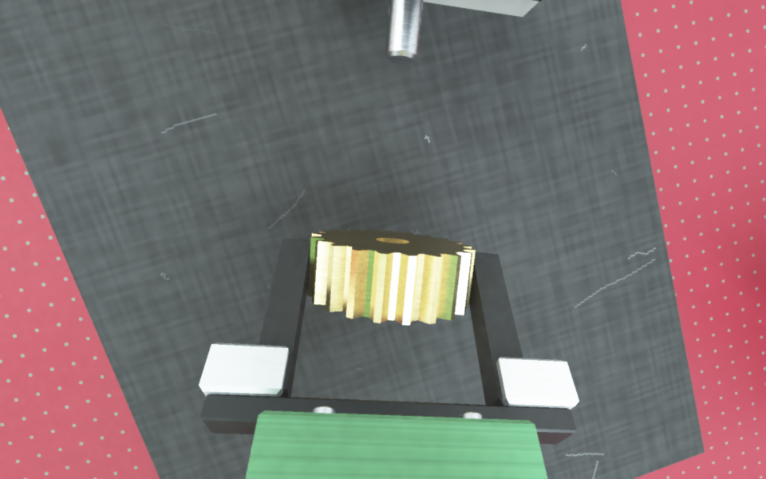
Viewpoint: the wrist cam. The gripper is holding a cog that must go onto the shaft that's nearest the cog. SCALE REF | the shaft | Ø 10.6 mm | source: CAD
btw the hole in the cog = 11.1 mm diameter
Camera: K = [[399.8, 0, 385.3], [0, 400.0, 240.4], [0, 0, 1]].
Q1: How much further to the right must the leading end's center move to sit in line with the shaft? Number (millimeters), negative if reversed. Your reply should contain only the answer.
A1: -2.8

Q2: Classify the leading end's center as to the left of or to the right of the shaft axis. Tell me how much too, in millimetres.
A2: Right, 2.8 mm

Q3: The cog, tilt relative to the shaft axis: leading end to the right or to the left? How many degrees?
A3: 0 degrees

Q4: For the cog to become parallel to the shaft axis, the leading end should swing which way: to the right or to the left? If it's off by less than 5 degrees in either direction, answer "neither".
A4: neither

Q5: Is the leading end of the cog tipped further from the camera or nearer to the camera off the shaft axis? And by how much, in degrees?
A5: Nearer, 2 degrees

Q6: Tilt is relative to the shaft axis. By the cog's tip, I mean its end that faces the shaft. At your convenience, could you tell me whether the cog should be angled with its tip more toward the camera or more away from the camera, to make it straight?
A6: Away

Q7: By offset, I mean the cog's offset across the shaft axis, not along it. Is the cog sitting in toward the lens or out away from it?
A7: in
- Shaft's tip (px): (400, 59)
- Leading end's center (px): (392, 240)
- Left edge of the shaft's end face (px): (388, 58)
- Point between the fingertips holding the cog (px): (390, 252)
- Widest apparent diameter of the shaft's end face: 26 px
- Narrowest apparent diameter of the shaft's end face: 9 px
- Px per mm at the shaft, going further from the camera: 1.0
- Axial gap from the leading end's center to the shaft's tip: 58.2 mm
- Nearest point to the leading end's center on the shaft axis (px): (384, 239)
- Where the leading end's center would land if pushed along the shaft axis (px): (409, 58)
